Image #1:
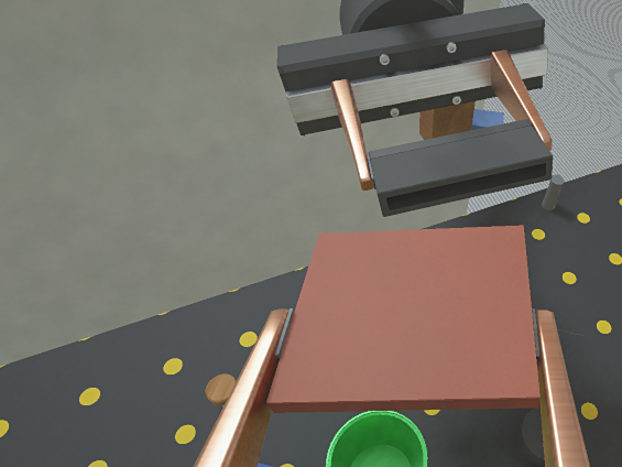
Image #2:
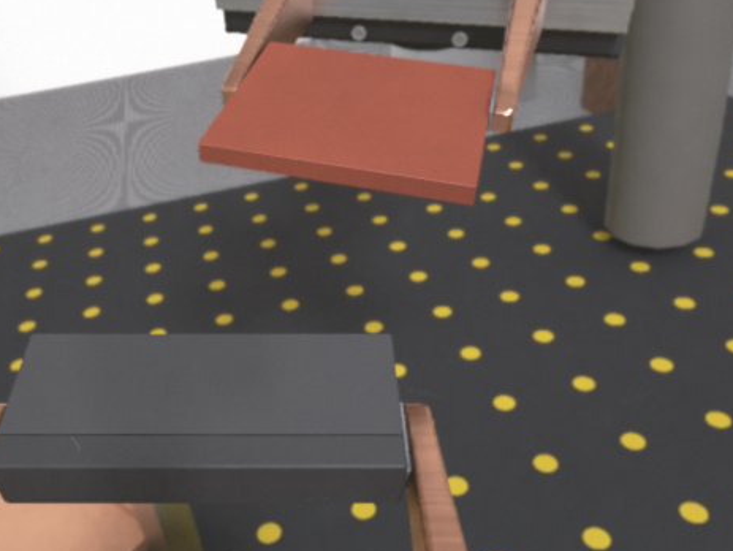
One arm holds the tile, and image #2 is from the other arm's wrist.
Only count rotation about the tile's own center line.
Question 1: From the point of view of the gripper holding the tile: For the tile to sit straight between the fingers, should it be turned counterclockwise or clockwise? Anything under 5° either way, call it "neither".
neither
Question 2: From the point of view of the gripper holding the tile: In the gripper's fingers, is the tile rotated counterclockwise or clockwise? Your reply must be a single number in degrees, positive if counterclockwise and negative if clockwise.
3
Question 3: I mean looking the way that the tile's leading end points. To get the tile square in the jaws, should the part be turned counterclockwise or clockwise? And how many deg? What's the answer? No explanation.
clockwise, 3°
